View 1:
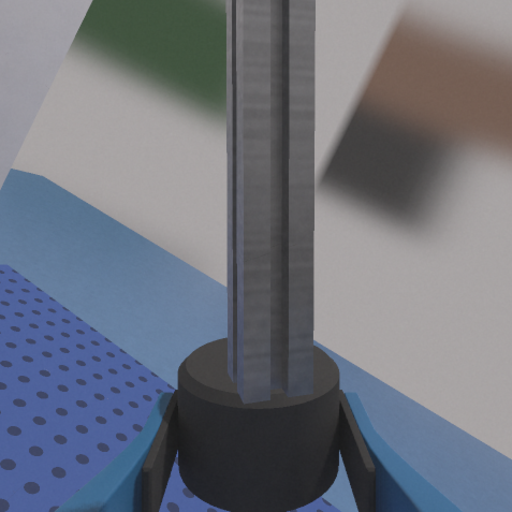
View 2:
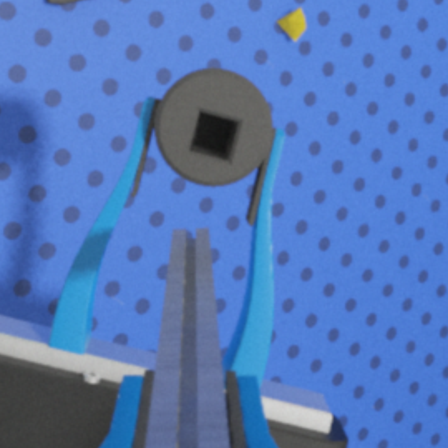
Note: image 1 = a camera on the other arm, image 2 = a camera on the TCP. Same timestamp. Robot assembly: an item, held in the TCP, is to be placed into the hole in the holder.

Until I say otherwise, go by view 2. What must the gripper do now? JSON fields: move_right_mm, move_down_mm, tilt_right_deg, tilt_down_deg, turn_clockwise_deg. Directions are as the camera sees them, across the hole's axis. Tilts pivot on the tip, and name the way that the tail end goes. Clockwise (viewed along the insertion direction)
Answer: {"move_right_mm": 6.5, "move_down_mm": -29.3, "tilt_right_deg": 0, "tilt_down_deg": 0, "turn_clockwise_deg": 17}
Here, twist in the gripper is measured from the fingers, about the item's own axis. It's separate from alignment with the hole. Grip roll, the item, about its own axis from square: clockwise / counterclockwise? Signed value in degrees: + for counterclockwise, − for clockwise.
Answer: 3
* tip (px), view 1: (268, 382)
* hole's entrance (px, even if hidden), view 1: (261, 364)
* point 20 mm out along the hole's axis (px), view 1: (261, 270)
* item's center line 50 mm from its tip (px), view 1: (268, 36)
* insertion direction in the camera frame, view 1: [0.00, 1.00, 0.04]
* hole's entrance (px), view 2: (214, 136)
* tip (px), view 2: (191, 246)
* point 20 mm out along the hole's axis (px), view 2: (216, 143)
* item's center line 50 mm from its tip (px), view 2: (190, 307)
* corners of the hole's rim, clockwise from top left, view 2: (199, 111), (239, 121), (228, 161), (188, 151)
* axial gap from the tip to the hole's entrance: 10.1 mm
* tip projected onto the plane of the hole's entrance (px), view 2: (191, 237)
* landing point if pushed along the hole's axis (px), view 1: (268, 449)
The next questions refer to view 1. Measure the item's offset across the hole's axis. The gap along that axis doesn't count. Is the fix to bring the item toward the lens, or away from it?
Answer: Away from the lens, 30.0 mm.
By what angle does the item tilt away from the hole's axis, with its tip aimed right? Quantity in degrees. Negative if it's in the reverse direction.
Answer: 0
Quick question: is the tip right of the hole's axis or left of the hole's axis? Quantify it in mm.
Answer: right, 1.1 mm
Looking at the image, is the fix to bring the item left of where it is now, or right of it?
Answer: The fix is to bring it left.
